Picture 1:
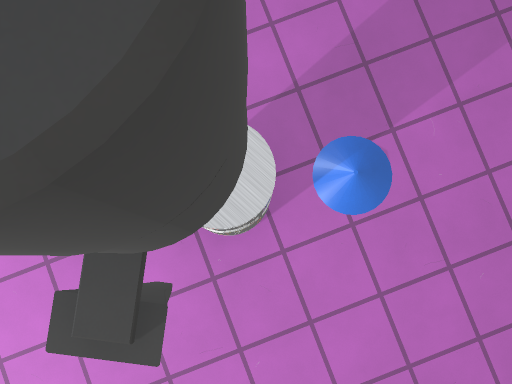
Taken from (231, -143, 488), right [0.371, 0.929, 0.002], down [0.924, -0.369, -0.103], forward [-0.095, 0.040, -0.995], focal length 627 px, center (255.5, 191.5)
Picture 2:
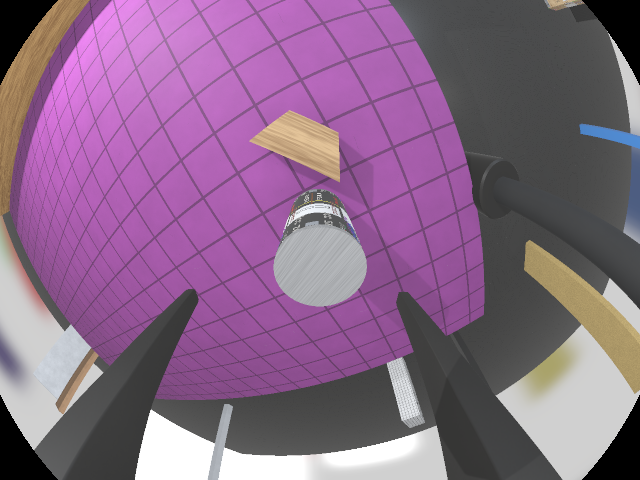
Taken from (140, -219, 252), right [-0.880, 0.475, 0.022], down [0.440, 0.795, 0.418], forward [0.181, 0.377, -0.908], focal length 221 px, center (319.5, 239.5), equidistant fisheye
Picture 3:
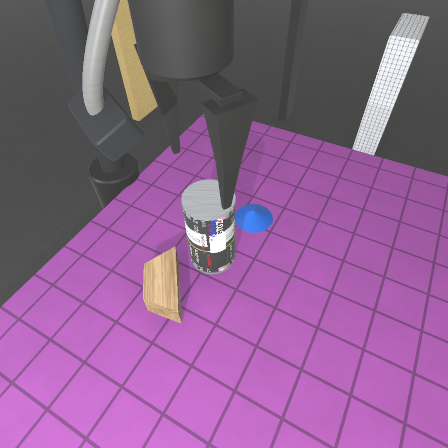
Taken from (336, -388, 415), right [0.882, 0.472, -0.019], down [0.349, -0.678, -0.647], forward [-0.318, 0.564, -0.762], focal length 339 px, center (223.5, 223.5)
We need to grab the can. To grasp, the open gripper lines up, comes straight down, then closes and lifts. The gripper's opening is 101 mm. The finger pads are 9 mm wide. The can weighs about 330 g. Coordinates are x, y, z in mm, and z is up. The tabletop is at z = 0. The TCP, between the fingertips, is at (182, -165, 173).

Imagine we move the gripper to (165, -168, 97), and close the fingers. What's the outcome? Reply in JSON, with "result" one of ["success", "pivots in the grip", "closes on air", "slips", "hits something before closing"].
{"result": "slips"}

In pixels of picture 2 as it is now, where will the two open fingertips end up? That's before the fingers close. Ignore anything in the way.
(253, 221) and (384, 222)
